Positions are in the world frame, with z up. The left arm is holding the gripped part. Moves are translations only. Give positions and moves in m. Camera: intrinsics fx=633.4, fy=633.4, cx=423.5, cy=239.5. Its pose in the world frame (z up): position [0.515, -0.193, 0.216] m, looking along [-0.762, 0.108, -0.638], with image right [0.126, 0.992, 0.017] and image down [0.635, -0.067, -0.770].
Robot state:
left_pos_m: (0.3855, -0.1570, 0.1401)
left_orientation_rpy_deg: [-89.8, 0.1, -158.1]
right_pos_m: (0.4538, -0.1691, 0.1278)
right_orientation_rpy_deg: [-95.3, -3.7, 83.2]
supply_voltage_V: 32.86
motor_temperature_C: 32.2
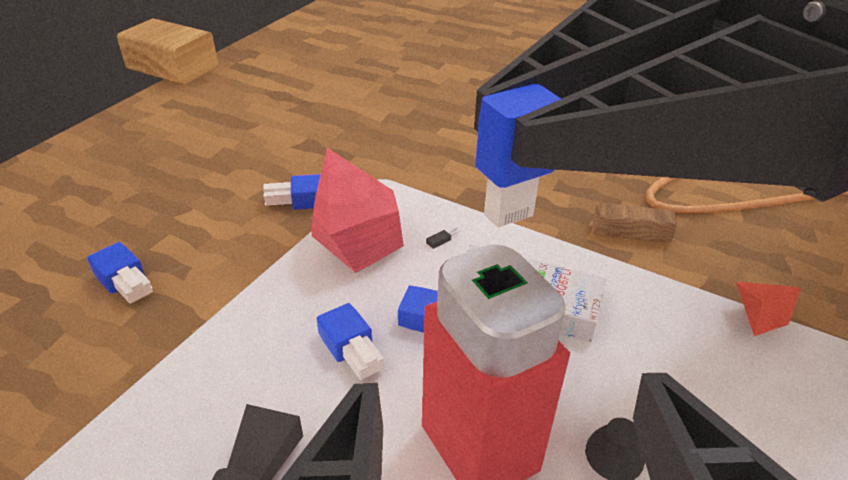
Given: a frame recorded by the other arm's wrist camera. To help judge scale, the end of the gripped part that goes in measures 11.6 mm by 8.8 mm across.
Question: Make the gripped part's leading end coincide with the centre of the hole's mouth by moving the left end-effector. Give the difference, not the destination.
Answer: (-0.0001, -0.0001, -0.0246)
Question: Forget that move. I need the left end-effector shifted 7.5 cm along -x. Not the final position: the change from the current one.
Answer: (-0.0750, 0.0000, 0.0000)
